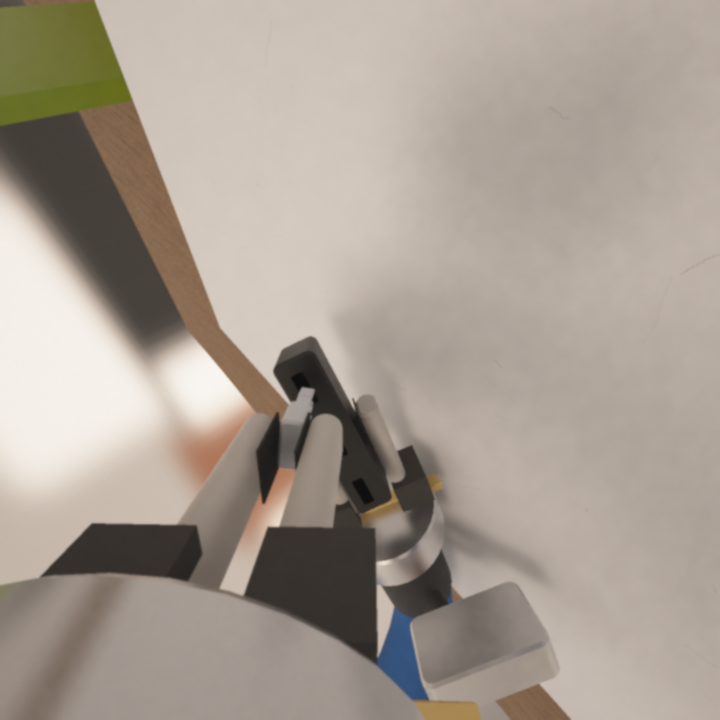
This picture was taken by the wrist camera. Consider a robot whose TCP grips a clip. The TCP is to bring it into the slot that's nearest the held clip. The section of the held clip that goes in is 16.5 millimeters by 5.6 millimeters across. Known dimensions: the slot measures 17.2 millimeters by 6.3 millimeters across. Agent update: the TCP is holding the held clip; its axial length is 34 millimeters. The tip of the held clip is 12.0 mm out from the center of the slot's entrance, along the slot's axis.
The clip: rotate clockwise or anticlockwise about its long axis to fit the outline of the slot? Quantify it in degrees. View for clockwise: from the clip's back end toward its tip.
33.0° anticlockwise
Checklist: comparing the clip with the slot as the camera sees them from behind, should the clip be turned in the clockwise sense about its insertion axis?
No
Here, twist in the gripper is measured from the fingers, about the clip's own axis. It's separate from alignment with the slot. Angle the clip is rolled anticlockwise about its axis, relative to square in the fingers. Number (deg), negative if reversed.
-8.2
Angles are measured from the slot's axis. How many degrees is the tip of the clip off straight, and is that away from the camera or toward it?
2.4°, toward the camera
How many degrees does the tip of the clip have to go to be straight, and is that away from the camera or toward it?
2.4°, away from the camera
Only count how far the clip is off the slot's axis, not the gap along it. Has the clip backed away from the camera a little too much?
Yes
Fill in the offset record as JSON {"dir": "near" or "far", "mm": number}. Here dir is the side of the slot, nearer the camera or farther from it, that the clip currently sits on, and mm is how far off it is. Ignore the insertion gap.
{"dir": "far", "mm": 1.5}
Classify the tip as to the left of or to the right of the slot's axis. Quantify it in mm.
1.7 mm right
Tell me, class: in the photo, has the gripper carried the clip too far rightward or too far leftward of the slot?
It has carried it too far rightward.
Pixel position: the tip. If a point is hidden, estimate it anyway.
(306, 403)
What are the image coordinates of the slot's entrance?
(304, 389)
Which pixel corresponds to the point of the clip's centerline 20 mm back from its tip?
(298, 426)
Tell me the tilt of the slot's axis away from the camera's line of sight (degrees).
23.0
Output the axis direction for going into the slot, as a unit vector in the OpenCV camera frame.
[-0.10, -0.31, 0.95]
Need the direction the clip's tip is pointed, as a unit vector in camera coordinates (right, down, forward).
[0.03, -0.33, 0.94]
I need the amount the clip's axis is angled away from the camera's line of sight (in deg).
28.2
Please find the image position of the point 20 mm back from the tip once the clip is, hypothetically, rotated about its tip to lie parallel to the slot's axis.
(304, 425)
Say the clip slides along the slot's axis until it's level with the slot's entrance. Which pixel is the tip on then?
(307, 392)
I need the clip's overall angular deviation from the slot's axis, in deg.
7.0
